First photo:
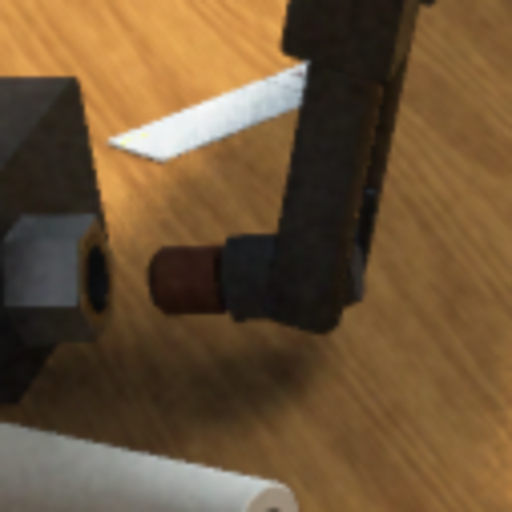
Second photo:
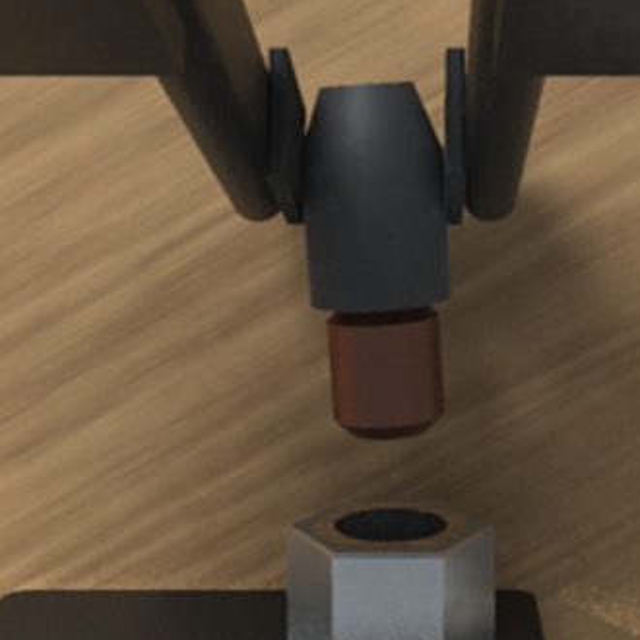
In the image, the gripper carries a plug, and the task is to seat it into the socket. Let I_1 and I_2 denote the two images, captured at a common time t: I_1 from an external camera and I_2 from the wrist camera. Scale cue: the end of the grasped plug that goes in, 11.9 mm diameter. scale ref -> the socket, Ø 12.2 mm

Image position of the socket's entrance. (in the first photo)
(97, 279)
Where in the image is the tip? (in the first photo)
(153, 281)
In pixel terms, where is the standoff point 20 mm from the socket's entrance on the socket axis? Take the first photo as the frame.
(207, 277)
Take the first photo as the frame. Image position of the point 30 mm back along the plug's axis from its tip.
(322, 274)
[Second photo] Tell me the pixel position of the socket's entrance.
(390, 524)
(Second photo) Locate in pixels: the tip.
(390, 430)
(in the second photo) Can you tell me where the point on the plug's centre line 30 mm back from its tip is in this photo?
(370, 147)
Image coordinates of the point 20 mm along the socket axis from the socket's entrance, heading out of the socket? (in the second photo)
(389, 340)
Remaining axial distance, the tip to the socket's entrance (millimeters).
10.2 mm
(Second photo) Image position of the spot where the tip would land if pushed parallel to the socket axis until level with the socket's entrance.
(390, 523)
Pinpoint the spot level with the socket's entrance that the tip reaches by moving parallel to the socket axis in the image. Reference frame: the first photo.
(97, 282)
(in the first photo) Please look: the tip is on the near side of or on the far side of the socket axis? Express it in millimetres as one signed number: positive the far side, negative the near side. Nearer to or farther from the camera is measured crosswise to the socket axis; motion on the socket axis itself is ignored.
+0.3
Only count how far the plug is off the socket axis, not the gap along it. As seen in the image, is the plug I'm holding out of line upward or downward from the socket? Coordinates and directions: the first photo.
downward
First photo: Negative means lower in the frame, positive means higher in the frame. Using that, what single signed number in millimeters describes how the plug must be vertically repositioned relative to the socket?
+0.6 mm
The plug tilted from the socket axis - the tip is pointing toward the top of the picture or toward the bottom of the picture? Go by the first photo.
Down
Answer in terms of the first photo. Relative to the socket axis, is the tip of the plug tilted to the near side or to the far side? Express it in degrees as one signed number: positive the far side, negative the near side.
-3
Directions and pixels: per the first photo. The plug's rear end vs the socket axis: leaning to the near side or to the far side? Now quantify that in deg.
Far side, 3°
